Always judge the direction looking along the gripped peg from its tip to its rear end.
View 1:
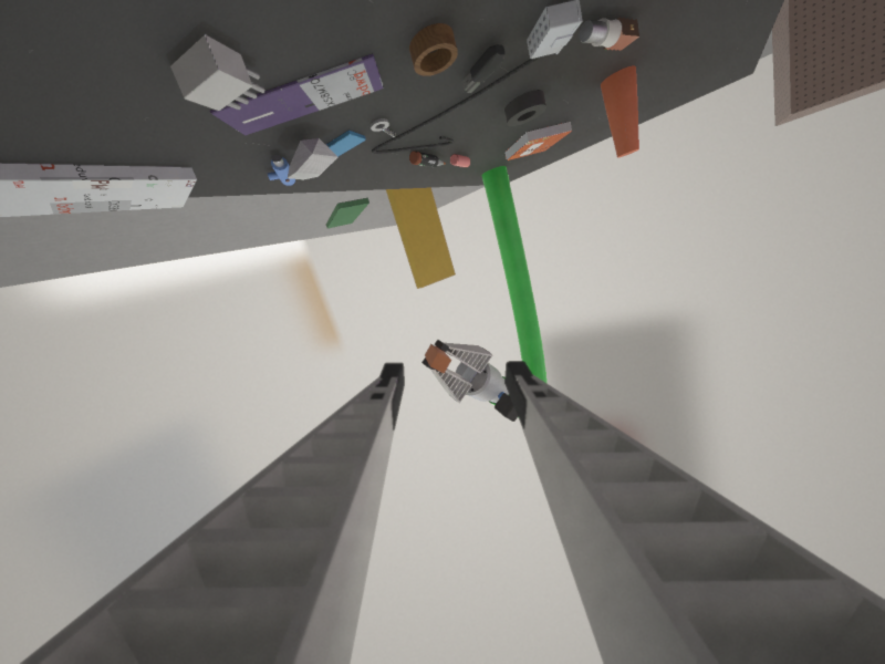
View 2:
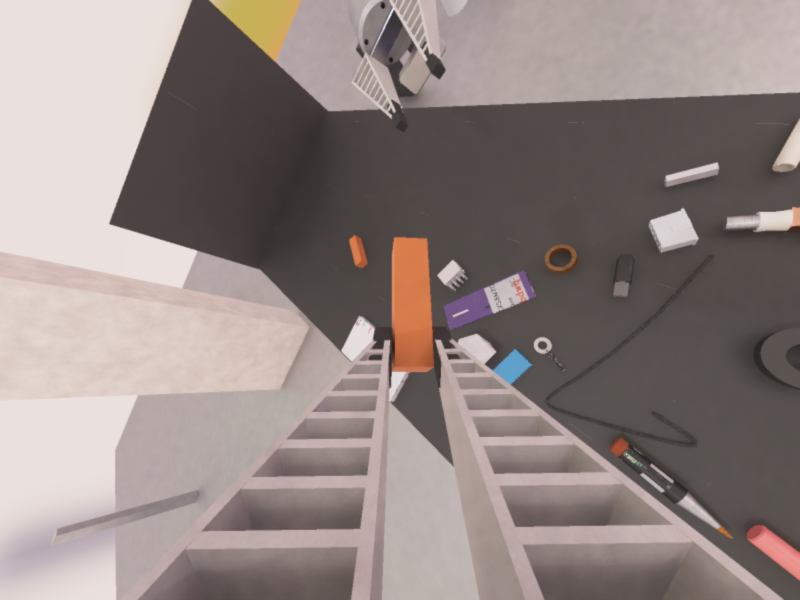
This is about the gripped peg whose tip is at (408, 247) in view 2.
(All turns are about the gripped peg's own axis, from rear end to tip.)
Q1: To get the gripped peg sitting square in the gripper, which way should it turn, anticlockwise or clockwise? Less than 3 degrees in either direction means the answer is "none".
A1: Clockwise
